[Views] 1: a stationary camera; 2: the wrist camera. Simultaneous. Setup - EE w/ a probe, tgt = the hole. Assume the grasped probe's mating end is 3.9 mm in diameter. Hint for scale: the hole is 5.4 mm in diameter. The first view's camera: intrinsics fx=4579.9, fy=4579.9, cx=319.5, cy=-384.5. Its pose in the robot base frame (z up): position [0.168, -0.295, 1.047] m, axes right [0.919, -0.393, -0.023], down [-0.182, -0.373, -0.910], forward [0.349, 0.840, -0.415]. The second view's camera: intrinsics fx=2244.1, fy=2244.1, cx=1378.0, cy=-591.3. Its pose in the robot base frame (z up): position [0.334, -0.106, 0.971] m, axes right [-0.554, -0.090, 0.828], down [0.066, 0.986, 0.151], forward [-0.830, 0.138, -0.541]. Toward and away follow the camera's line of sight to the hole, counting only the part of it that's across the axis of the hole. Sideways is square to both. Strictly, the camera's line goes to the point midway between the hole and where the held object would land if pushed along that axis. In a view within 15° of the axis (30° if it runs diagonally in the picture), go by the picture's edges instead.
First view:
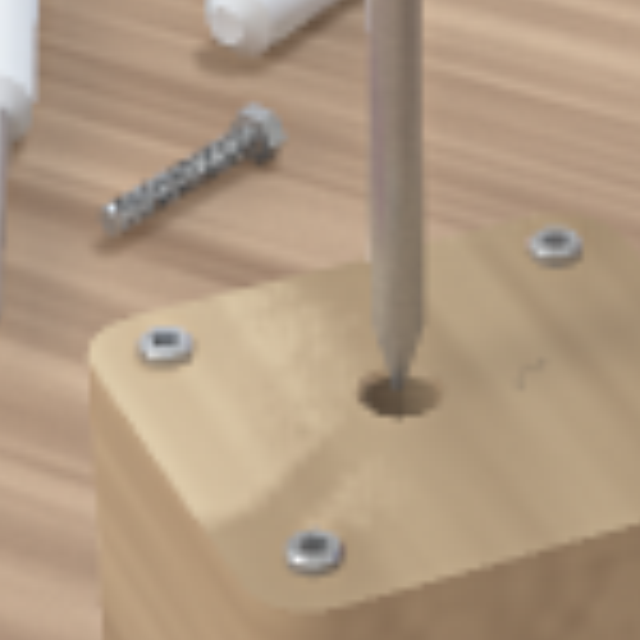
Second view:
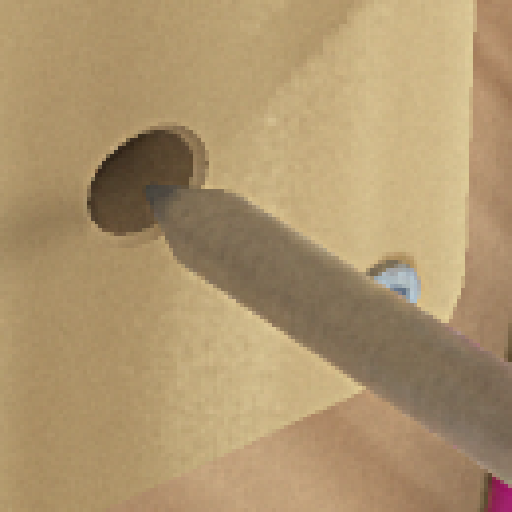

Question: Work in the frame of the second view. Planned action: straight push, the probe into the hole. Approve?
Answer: Yes. It's lined up and straight, so guide it straight in.
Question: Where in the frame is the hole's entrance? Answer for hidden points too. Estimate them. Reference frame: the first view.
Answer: (400, 391)
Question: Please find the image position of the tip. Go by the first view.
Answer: (398, 389)
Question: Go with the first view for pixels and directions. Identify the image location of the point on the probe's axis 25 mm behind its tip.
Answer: (395, 82)
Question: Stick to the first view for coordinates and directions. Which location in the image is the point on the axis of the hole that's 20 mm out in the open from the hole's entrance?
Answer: (395, 148)
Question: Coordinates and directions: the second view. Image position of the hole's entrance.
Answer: (146, 185)
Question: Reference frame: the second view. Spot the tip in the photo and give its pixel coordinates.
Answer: (149, 189)
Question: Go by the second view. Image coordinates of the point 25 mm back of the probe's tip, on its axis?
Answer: (440, 378)
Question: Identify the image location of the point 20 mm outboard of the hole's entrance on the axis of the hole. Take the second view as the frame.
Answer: (375, 331)
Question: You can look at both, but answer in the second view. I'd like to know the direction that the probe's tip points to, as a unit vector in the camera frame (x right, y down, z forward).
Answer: [-0.82, -0.15, 0.55]
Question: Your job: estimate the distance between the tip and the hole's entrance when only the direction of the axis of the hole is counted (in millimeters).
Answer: 0.2 mm
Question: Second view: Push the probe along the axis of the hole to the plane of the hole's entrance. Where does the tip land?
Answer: (147, 188)
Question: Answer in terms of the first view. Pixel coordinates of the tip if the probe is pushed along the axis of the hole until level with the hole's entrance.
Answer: (398, 391)
